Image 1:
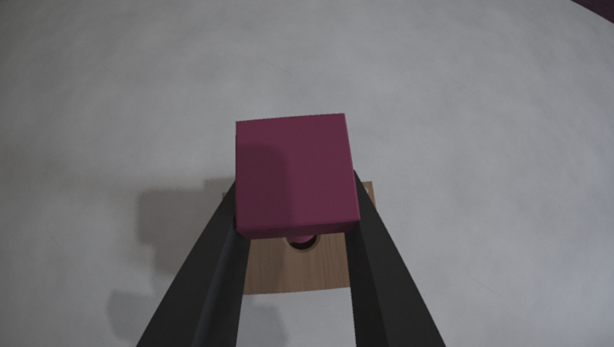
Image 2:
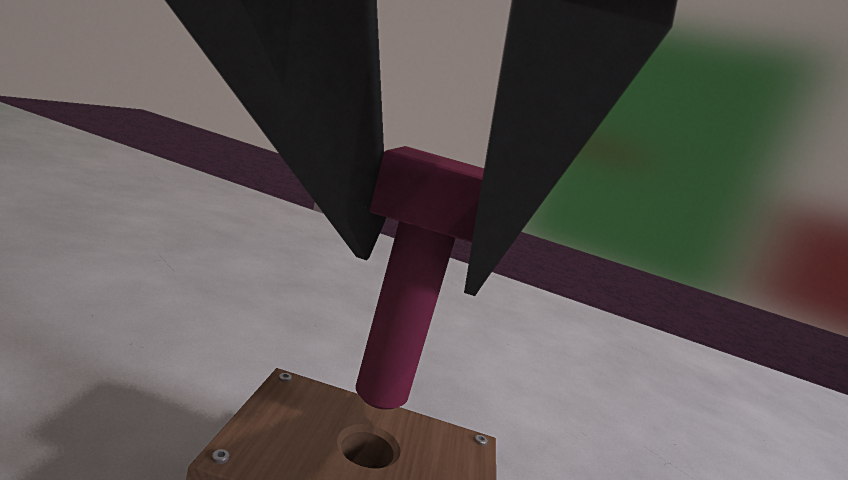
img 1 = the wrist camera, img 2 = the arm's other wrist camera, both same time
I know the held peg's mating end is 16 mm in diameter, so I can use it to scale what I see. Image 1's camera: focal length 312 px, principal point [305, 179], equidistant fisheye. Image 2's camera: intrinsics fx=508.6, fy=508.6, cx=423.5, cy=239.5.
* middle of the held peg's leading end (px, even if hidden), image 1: [299, 226]
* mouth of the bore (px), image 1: [301, 233]
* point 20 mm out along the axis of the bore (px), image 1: [300, 226]
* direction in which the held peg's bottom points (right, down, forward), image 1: [0.00, 0.34, 0.94]
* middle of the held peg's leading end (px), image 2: [380, 397]
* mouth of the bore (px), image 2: [369, 445]
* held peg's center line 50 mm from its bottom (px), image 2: [424, 239]
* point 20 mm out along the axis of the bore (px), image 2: [385, 387]
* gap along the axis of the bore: 16.1 mm
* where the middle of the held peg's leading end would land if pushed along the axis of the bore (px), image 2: [367, 442]
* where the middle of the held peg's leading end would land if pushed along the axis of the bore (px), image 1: [300, 232]
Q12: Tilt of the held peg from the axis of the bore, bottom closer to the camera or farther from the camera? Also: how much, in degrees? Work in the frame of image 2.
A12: 0 deg
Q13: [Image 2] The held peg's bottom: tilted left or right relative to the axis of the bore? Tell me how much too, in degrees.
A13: 0 deg
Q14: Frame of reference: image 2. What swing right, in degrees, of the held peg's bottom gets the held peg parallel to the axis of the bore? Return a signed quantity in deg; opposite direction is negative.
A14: 0
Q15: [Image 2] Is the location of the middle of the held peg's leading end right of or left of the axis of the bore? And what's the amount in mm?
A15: left, 0.6 mm
